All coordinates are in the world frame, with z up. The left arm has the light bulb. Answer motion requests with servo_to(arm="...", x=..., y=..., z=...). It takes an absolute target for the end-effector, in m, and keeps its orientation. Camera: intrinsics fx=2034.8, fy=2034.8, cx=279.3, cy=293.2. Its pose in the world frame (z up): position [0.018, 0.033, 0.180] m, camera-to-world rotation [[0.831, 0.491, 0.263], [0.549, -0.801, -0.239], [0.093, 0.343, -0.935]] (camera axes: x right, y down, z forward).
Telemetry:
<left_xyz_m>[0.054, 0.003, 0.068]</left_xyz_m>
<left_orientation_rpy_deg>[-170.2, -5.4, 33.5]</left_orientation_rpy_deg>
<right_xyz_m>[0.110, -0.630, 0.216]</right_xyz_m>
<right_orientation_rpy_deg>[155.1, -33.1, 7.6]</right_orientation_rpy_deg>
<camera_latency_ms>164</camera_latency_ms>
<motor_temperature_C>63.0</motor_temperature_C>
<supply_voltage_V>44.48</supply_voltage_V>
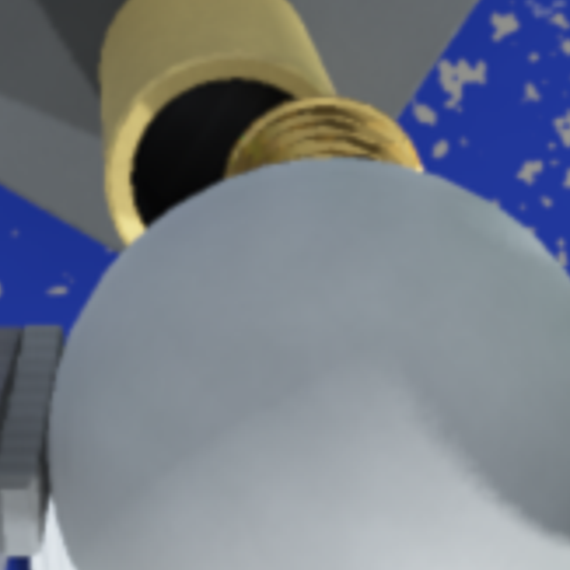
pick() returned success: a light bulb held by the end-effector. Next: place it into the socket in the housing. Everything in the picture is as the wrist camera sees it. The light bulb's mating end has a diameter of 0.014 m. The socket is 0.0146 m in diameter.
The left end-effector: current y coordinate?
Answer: 0.003 m

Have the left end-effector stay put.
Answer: servo_to(arm="left", x=0.054, y=0.003, z=0.068)

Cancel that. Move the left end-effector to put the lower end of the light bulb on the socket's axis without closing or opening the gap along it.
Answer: servo_to(arm="left", x=0.049, y=-0.001, z=0.068)
